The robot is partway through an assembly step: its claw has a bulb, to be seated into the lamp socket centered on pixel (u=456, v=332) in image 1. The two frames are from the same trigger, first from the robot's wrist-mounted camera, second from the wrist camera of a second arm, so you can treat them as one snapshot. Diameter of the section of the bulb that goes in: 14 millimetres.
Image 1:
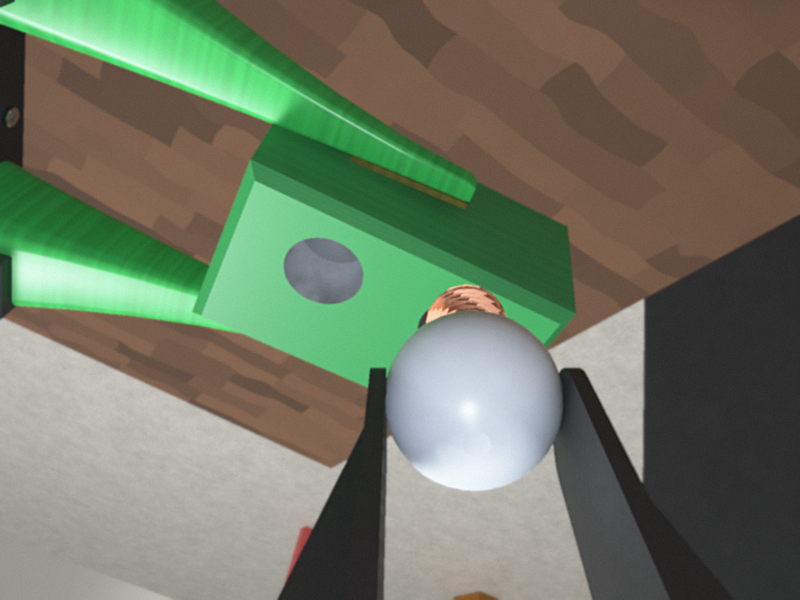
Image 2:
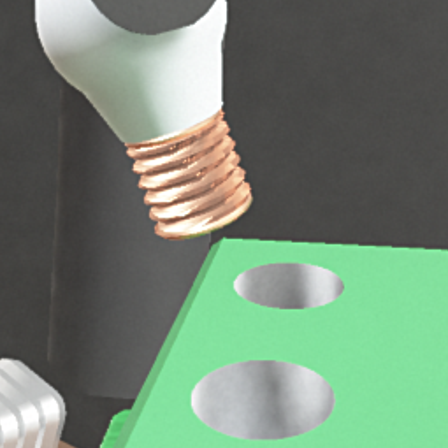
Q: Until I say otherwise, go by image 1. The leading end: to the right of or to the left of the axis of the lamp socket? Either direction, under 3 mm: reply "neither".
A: neither
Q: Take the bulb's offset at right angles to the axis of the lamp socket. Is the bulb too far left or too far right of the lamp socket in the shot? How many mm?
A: Right, 2 mm
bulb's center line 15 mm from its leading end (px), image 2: (168, 113)
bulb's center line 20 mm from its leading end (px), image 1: (470, 370)
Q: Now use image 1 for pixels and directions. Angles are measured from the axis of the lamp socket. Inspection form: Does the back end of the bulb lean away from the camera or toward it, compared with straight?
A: The back end leans 18° toward the camera.
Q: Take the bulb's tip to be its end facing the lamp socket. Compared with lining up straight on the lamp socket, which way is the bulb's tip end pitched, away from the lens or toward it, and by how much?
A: Away from the lens, 18°
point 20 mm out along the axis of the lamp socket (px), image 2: (291, 144)
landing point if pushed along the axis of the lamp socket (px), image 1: (469, 285)
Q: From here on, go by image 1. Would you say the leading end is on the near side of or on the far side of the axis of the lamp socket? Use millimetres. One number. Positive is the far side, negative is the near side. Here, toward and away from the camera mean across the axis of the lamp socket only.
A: -11
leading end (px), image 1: (466, 321)
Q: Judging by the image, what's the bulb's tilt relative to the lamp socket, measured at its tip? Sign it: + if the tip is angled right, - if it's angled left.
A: -3°
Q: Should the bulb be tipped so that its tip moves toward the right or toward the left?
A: Its tip should move toward the right.
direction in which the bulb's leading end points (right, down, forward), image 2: [0.31, 0.94, 0.17]
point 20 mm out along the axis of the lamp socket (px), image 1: (448, 407)
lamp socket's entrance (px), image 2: (289, 284)
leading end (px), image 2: (205, 216)
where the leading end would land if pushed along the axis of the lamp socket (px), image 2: (205, 289)
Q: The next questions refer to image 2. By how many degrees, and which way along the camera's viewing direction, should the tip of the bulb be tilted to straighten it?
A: 2° toward the camera
